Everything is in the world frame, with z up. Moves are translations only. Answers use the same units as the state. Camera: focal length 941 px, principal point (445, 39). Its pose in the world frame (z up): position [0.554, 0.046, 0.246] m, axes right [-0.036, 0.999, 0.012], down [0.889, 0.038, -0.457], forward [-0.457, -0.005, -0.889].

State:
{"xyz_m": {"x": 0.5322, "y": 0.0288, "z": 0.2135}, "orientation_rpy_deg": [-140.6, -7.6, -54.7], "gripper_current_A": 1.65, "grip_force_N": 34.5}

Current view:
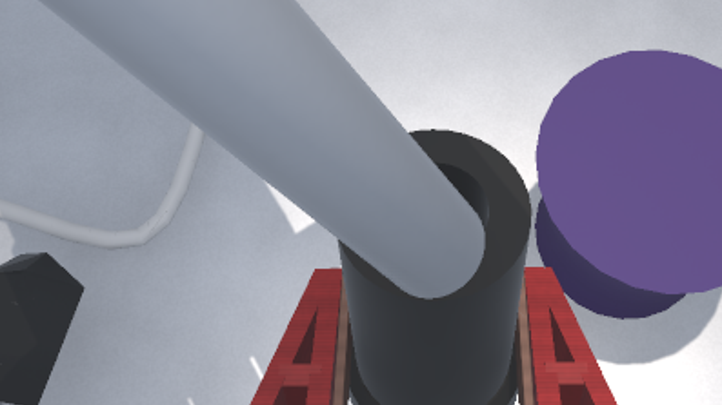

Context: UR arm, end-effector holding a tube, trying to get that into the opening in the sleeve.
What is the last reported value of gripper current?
1.65 A

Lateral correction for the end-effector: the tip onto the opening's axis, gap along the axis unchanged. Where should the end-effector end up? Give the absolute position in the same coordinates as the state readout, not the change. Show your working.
Now at {"x": 0.5322, "y": 0.0288, "z": 0.2135}
Move by {"x": -0.0047, "y": -0.0006, "z": -0.0012}
x: 0.5322 - 0.0047 = 0.5275
y: 0.0288 - 0.0006 = 0.0282
z: 0.2135 - 0.0012 = 0.2123
Final answer: {"x": 0.5275, "y": 0.0282, "z": 0.2123}
